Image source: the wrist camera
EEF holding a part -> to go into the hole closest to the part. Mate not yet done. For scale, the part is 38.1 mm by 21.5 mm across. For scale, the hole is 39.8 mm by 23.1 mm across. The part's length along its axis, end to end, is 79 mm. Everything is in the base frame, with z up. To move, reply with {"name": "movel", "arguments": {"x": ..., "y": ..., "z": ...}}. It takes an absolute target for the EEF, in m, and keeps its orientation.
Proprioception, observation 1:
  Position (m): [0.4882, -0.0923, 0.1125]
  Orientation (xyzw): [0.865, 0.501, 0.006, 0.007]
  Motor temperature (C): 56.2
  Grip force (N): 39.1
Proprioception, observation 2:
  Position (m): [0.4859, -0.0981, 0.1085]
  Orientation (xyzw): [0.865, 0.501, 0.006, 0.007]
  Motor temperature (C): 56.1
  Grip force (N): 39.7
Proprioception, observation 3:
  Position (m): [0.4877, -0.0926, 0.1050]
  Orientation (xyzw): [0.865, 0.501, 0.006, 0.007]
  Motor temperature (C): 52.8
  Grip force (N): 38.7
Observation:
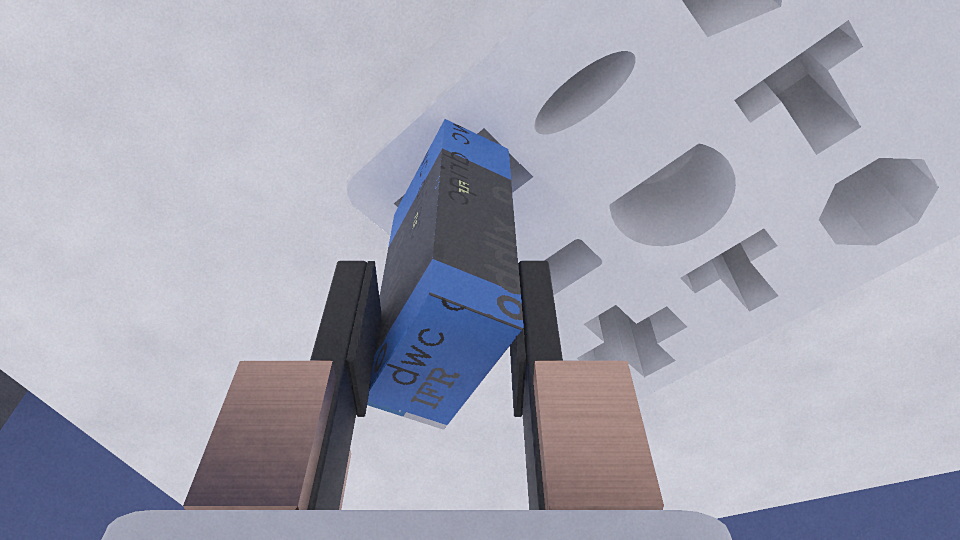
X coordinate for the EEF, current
0.4877

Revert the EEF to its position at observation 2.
{"name": "movel", "arguments": {"x": 0.4859, "y": -0.0981, "z": 0.1085}}

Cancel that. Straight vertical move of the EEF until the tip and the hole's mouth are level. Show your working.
Now at [0.4877, -0.0926, 0.1050]
Move by [0.0000, 0.0000, -0.0005]
x: 0.4877 + 0.0000 = 0.4877
y: -0.0926 + 0.0000 = -0.0926
z: 0.1050 - 0.0005 = 0.1045
=> {"name": "movel", "arguments": {"x": 0.4877, "y": -0.0926, "z": 0.1045}}
